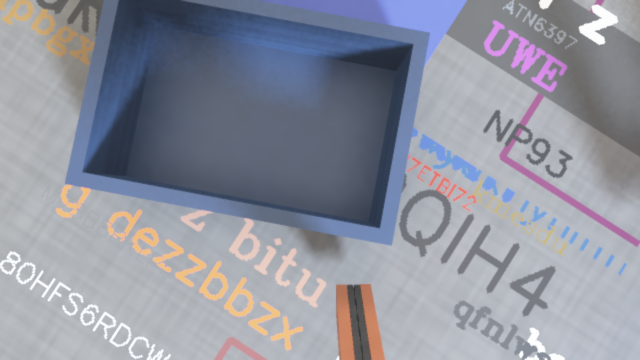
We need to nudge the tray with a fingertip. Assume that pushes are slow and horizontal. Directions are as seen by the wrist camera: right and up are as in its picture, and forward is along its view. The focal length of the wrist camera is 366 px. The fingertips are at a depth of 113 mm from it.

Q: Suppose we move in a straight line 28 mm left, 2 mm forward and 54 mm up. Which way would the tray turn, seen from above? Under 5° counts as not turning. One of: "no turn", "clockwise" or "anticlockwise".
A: anticlockwise
